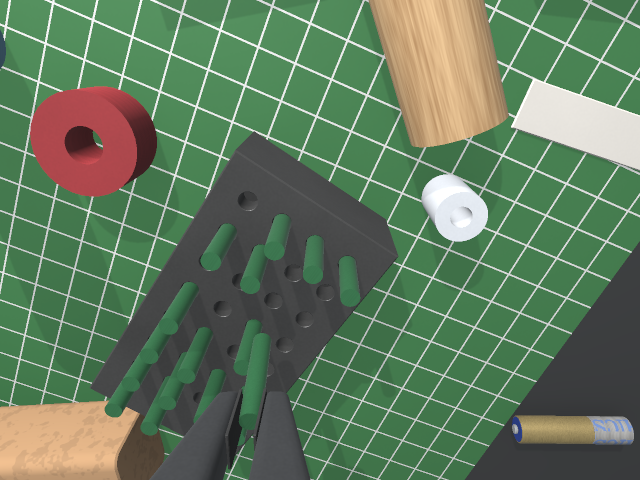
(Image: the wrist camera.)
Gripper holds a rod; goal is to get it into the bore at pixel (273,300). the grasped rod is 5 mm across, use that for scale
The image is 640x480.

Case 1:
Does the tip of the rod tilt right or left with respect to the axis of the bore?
Left
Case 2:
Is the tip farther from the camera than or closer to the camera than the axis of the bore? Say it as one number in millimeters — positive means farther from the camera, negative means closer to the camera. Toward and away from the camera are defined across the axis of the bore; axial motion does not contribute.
+5.1
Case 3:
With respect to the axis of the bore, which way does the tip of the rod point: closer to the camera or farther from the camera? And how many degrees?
Closer, 3°
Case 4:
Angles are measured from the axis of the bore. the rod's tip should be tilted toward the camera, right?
no
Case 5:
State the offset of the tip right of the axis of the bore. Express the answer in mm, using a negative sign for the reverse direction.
-0.5
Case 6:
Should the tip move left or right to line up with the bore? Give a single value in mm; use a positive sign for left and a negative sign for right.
-0.5
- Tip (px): (262, 340)
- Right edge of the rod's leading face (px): (271, 341)
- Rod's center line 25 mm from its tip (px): (251, 410)
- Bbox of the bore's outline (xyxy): [264, 293, 282, 308]
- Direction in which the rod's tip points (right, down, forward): [-0.01, -0.42, 0.91]
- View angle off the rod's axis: 39°
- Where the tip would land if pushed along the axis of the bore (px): (268, 314)
